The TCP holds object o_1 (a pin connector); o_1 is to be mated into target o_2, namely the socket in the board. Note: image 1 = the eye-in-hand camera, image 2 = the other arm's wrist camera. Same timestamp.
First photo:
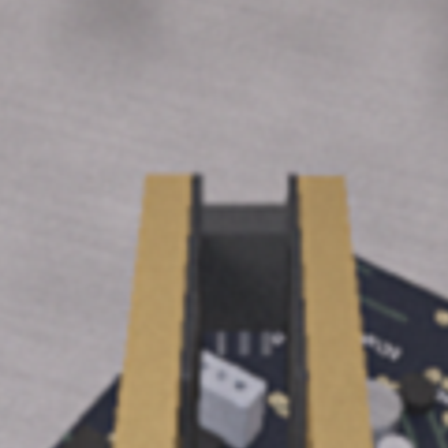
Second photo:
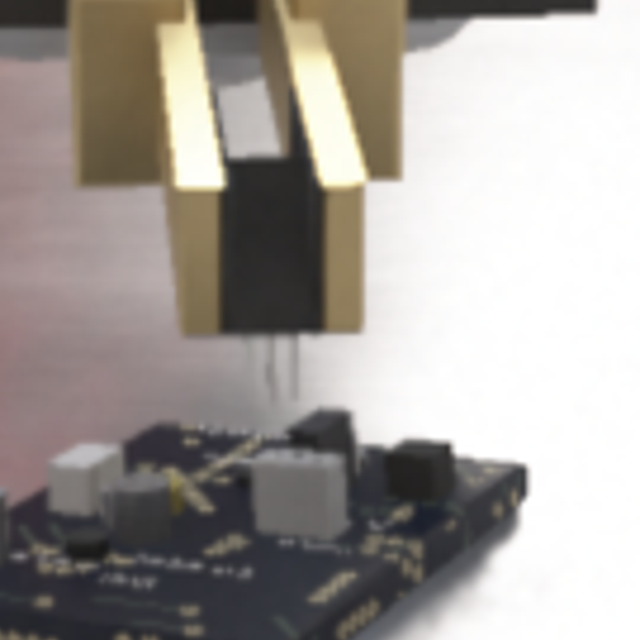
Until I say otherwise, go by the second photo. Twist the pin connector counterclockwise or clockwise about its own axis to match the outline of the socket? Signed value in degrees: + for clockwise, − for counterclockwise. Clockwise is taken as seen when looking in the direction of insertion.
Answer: +32
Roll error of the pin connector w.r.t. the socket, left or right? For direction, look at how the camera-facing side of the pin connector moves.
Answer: Right
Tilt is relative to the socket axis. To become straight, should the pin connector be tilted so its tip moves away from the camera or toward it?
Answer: It should be tilted so its tip moves away from the camera.
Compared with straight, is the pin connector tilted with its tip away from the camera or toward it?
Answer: It's tilted with its tip toward the camera.
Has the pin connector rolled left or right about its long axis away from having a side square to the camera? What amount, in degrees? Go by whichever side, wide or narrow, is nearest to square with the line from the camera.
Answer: Hard to tell from this view: somewhere between 7° left and 35° right. I'd look again from closer, or from another side.
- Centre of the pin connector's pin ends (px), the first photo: (243, 351)
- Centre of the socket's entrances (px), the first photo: (221, 375)
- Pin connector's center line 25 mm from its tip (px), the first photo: (244, 229)
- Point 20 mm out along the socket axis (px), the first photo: (228, 255)
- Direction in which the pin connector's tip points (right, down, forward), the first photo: [0.01, 0.61, 0.79]
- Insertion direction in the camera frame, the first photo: [-0.04, 0.76, 0.65]
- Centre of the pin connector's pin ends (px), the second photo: (273, 402)
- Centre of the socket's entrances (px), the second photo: (297, 456)
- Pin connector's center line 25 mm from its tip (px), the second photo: (267, 175)
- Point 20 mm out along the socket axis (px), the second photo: (288, 280)
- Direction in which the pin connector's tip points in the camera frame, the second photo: [0.02, 1.00, -0.05]
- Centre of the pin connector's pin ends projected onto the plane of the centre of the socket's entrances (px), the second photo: (276, 454)
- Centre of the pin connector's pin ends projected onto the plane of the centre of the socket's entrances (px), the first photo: (241, 385)
